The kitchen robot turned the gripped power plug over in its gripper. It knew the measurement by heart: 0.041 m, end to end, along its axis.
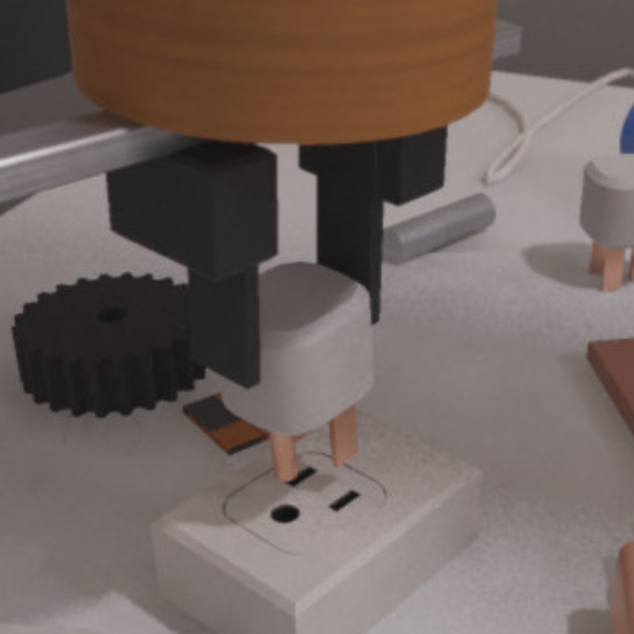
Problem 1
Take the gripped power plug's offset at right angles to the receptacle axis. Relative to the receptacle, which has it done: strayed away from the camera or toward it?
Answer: away
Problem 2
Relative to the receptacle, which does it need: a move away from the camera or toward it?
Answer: toward
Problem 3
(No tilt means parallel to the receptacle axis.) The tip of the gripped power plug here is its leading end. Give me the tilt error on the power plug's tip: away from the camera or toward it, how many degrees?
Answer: Away from the camera, 3°
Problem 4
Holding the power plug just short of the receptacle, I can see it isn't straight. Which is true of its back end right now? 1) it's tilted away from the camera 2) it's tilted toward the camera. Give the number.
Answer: 2
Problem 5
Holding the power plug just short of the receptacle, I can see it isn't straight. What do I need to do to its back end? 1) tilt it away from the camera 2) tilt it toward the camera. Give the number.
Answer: 1
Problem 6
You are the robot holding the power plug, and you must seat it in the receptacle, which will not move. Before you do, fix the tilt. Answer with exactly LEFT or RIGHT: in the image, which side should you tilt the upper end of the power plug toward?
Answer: RIGHT
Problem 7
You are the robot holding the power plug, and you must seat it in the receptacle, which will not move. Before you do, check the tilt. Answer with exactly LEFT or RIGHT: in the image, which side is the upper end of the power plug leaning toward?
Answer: LEFT
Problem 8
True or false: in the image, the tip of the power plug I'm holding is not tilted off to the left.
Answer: True
